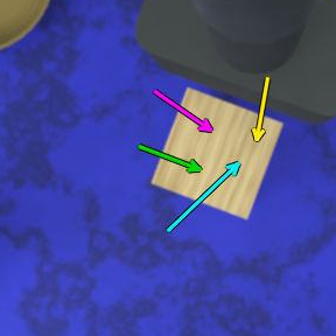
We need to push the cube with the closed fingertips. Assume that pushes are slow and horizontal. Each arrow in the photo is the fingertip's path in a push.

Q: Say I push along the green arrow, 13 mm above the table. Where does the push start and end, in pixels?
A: From (139, 146) to (199, 169)

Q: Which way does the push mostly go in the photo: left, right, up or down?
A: right

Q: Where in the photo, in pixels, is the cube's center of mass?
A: (221, 154)

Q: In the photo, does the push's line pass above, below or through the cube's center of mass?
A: Below it

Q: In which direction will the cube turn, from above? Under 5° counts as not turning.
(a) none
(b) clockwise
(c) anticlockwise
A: c
